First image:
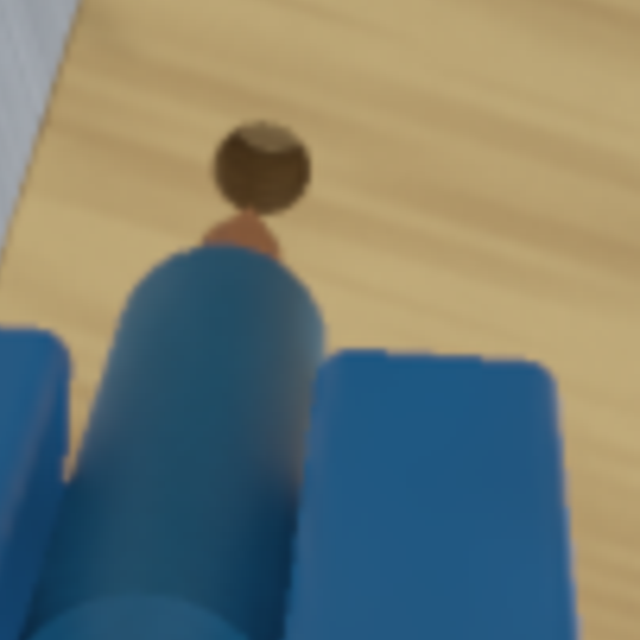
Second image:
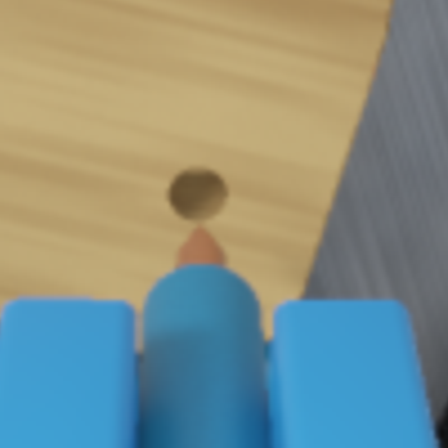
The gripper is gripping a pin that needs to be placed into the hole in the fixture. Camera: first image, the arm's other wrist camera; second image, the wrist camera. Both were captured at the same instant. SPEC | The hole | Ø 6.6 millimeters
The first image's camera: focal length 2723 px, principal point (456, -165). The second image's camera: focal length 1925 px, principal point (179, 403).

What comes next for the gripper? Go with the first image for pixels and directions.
It's lined up and straight, so guide it straight in.
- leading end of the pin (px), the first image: (249, 213)
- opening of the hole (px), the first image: (262, 168)
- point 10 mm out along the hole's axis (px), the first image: (250, 222)
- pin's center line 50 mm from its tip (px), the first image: (166, 603)
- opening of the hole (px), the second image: (197, 194)
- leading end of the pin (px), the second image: (200, 228)
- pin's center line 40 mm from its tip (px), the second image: (203, 419)
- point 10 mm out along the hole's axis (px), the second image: (198, 233)
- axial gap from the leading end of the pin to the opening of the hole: 9 mm
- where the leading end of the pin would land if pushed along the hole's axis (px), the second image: (199, 195)
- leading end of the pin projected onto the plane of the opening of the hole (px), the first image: (258, 167)

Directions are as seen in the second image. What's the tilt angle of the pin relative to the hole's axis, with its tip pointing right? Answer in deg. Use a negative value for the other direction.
0
